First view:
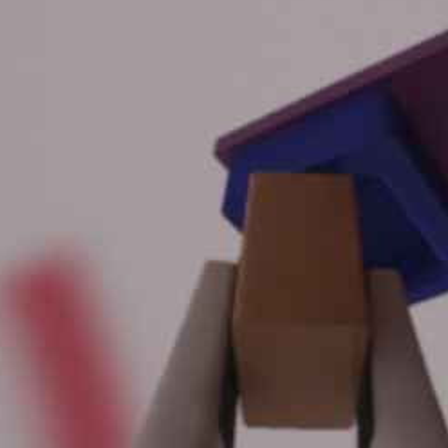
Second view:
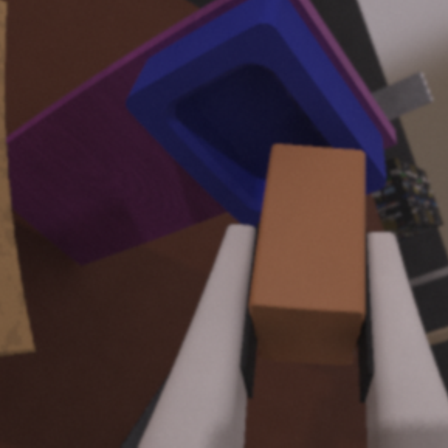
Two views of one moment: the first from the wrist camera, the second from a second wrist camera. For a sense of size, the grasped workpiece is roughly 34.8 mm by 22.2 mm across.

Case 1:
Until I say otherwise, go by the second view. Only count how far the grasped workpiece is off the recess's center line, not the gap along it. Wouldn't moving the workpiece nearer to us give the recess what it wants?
Yes
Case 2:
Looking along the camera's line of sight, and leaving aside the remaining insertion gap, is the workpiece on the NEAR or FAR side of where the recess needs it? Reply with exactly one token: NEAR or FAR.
FAR
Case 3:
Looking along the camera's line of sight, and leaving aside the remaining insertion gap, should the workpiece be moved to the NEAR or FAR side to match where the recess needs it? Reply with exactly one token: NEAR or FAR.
NEAR
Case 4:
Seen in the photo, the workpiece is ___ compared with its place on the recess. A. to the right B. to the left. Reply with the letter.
A
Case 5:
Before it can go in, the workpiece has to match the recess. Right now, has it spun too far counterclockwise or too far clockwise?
clockwise
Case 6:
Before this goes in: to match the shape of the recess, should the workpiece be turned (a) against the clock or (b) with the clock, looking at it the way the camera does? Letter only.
a
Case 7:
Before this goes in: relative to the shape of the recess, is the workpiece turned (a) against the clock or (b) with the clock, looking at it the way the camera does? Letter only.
b
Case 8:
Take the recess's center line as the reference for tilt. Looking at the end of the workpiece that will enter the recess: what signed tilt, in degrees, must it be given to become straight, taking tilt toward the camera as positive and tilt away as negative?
-7°
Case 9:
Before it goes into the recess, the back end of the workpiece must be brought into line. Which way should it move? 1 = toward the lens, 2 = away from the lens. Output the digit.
1
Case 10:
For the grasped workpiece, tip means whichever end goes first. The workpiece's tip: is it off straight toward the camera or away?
Toward, by 7°.
